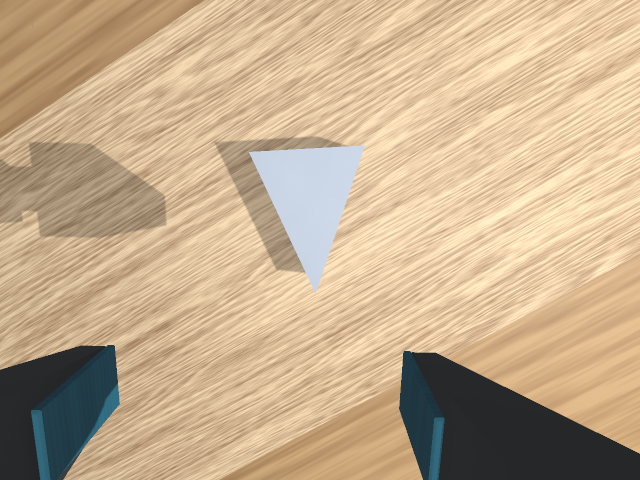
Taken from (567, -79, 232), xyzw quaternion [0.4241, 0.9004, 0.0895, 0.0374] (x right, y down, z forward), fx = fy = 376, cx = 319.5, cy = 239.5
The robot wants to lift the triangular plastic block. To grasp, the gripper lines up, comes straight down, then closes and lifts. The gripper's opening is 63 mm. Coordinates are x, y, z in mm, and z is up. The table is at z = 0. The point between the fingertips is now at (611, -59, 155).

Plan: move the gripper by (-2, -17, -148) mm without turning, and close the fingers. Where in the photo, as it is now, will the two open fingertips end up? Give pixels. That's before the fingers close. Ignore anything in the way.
(223, 222) and (328, 225)

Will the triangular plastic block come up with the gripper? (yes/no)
no

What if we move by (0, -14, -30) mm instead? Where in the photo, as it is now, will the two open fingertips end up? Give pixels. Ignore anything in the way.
(132, 291) and (344, 296)

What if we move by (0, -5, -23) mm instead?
(146, 321) and (371, 325)

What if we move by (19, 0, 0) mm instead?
(71, 433) and (345, 438)

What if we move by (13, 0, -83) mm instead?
(198, 294) and (340, 297)
